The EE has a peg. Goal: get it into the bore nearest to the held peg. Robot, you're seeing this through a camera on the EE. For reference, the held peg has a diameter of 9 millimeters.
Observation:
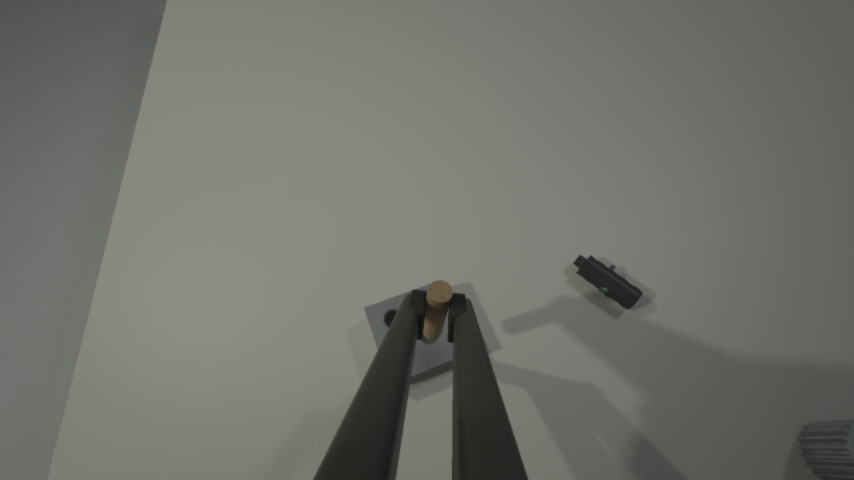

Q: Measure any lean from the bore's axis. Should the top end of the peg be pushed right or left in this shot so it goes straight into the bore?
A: Left.

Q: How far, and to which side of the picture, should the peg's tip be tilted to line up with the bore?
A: 2° to the right

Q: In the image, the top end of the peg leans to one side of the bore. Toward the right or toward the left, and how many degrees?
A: Toward the right, 2°

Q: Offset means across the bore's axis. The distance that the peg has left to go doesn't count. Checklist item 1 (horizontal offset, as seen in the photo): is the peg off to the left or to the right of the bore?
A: Right

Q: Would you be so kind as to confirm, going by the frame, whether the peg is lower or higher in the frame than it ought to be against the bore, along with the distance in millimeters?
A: Lower, 3.6 mm

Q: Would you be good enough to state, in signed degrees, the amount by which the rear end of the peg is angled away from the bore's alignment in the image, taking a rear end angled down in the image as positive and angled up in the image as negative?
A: -4°

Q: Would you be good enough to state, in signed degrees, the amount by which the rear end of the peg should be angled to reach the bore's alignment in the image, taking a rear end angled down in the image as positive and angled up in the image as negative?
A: +4°

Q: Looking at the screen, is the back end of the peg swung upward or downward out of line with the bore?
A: upward
